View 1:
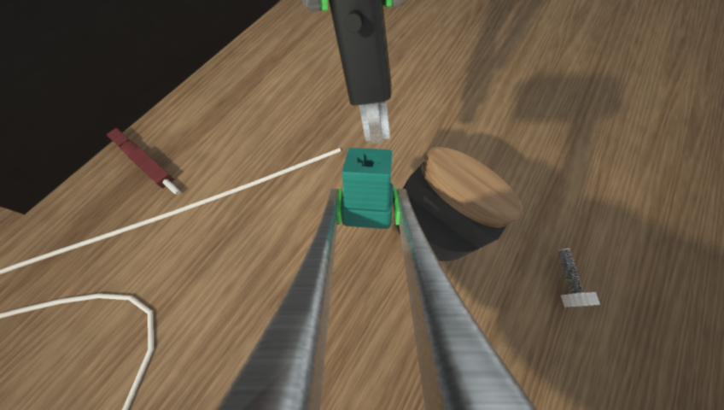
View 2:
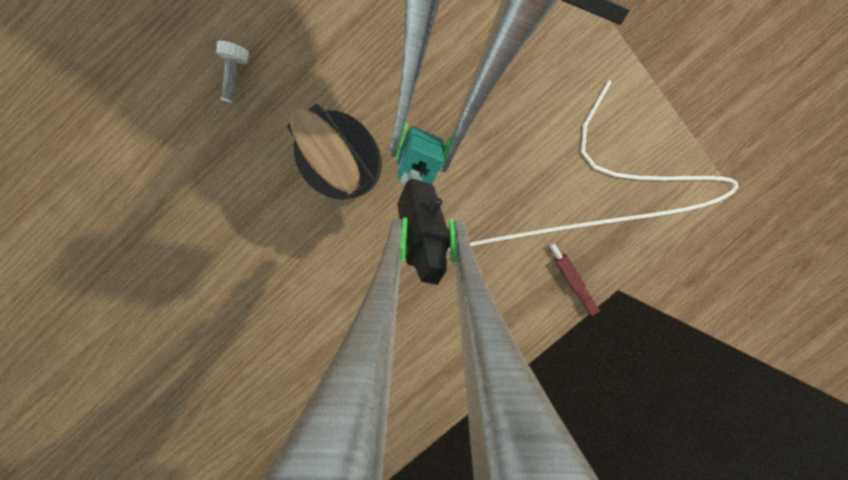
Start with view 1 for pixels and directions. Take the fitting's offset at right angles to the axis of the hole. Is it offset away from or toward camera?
Away
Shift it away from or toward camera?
Toward
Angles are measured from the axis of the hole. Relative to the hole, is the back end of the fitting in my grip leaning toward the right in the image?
No
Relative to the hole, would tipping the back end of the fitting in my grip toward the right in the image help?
Yes
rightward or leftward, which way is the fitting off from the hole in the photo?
rightward
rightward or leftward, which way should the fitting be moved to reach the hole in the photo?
leftward
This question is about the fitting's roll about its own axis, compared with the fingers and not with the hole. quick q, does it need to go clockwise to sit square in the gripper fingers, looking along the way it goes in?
no
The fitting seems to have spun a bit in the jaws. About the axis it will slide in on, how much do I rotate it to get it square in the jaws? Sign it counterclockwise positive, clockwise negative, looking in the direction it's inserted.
22°
